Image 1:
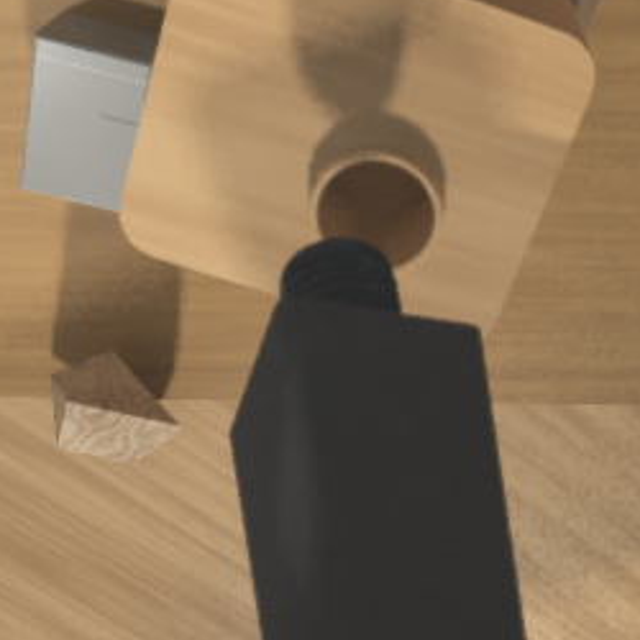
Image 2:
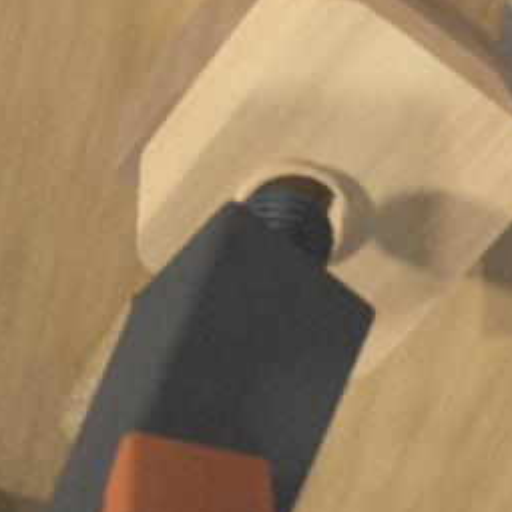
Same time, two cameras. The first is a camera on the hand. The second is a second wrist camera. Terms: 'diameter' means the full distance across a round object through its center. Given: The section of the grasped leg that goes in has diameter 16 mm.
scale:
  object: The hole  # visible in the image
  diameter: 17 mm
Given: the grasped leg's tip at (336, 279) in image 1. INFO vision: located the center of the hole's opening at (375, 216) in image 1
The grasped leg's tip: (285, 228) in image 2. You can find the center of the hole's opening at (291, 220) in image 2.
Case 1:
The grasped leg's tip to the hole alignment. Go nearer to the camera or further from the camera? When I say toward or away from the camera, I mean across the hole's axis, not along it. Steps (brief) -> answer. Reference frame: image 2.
Image 2: tip at (285, 228), hole at (291, 220)
Image 1: tip at (336, 279), hole at (375, 216)
Let g be the gap along the axis, d the offset away from image 2's camera, and s the offset to the right in image 2
s ≈ -1.3 mm
In image 2 it looks 1.0 mm out along the axis: 0.49 g + 0.87 d + 0.01 s = 1.0
In image 1 it looks 9.1 mm out along the axis: 0.39 g - 0.57 d - 0.72 s = 9.1
Solving: g = 12.4 mm, d = -5.8 mm
Final answer: Further
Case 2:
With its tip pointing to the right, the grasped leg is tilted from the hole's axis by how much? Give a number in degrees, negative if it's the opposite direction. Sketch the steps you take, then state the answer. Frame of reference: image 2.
Tip at (285, 228)
30 mm back along its center line: (231, 354)
If it were straight, that would be at (305, 343)
The difference has a component of 75.3 px to the left
At about 7.71 px/mm, that's 75.3 / 7.71 = 9.8 mm
Its rear end leans asin(9.8 / 30) = 19° that way, so its tip points to the right
Final answer: 19
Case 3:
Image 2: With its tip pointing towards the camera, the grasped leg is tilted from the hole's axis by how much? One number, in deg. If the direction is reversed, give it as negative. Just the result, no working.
2
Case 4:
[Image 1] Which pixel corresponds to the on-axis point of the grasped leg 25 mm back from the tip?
(357, 415)
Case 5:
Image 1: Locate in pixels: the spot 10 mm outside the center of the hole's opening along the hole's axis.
(371, 245)
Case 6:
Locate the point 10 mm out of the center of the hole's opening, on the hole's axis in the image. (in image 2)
(297, 251)
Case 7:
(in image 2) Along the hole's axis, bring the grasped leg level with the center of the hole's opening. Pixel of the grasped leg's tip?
(278, 190)
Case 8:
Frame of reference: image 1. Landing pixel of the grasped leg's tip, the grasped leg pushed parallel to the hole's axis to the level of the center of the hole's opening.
(344, 241)
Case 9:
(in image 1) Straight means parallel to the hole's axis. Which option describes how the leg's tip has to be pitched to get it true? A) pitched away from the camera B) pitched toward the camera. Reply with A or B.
A
